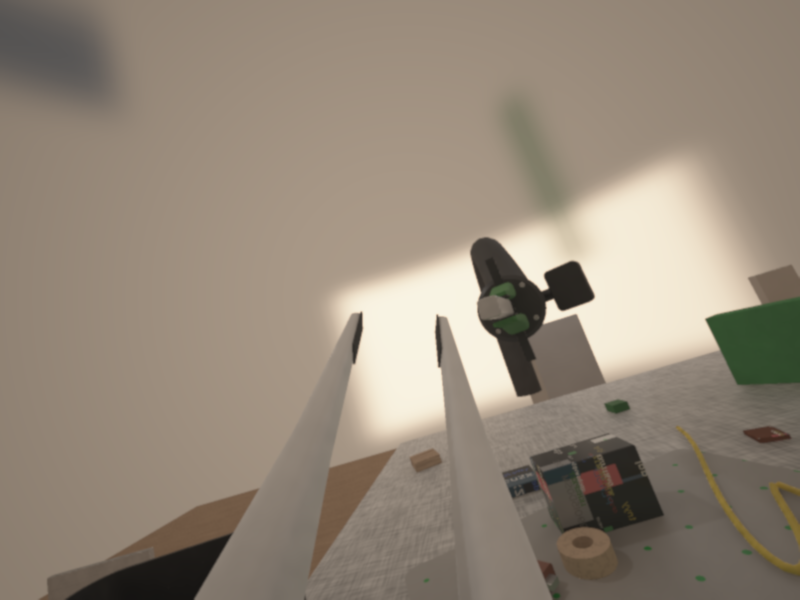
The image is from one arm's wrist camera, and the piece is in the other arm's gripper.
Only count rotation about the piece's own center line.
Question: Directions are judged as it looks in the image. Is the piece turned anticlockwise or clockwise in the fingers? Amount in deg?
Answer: Clockwise, 4 degrees
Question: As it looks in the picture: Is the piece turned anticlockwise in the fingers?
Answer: No
